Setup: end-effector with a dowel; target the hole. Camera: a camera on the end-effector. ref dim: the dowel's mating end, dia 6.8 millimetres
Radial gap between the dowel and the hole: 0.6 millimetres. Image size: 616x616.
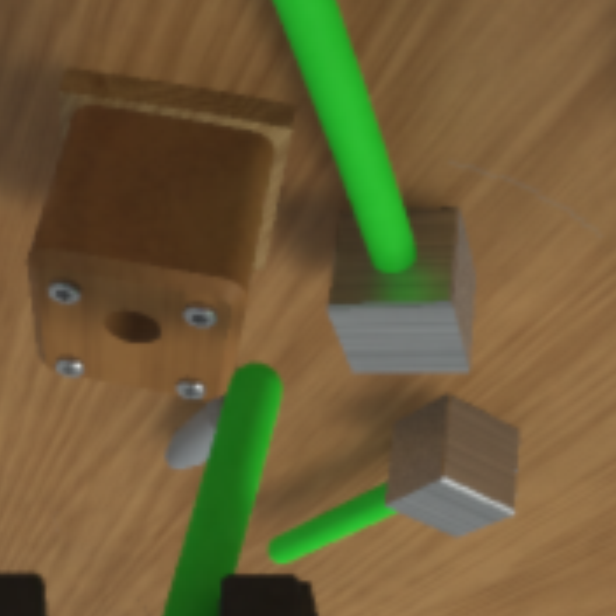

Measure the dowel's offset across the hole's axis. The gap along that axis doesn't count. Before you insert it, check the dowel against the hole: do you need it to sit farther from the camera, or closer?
Farther
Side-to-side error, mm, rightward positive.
17.3 mm
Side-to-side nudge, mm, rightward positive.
-17.3 mm
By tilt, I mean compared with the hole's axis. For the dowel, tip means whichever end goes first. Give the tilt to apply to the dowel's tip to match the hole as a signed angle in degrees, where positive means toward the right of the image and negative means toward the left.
-4°
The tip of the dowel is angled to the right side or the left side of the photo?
It is angled to the right side.
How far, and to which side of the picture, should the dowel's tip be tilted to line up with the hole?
4° to the left
